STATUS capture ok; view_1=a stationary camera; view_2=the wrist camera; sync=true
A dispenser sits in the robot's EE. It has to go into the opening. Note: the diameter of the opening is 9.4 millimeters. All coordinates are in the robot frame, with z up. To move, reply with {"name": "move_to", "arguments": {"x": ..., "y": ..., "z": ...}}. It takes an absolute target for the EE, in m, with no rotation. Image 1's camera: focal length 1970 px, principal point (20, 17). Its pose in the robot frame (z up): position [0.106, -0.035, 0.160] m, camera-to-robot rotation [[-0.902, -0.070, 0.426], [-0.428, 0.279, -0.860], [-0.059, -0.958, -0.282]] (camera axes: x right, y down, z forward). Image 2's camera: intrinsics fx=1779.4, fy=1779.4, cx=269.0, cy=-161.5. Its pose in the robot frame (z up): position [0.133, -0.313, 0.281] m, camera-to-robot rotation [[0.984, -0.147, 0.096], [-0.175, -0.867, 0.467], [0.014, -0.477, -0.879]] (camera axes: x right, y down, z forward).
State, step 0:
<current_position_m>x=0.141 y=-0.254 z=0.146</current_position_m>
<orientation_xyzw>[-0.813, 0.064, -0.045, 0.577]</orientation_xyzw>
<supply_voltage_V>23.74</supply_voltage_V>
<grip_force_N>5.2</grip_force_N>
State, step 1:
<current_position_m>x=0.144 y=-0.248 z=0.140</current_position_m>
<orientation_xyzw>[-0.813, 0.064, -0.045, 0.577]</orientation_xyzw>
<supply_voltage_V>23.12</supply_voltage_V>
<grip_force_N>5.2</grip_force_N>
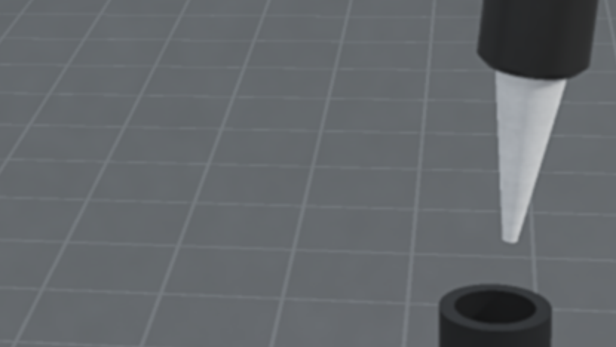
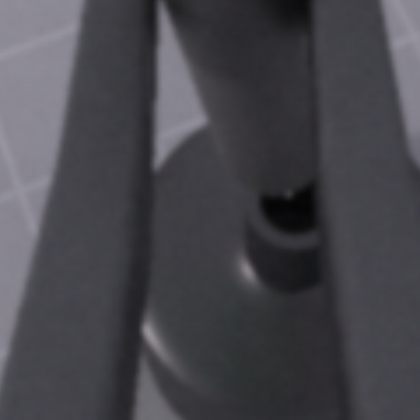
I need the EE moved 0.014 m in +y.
{"name": "move_to", "arguments": {"x": 0.144, "y": -0.234, "z": 0.140}}
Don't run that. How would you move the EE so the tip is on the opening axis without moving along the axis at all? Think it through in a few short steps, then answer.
Now at x=0.144 y=-0.248 z=0.140
Move by x=0.001 y=0.001 z=0.000
x: 0.144 + 0.001 = 0.145
y: -0.248 + 0.001 = -0.247
z: 0.140 + 0.000 = 0.140
So: {"name": "move_to", "arguments": {"x": 0.145, "y": -0.247, "z": 0.140}}
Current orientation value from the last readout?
[-0.813, 0.064, -0.045, 0.577]
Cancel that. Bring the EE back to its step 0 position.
{"name": "move_to", "arguments": {"x": 0.141, "y": -0.254, "z": 0.146}}
